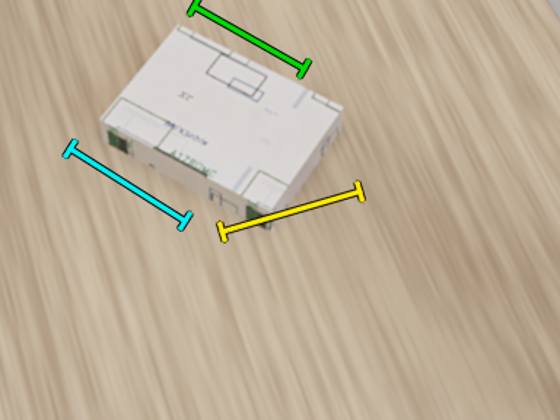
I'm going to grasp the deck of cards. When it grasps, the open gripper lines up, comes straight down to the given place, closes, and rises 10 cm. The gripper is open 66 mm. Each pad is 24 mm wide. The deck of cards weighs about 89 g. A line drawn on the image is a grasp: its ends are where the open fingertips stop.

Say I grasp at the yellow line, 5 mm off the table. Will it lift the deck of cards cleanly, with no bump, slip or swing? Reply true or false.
false
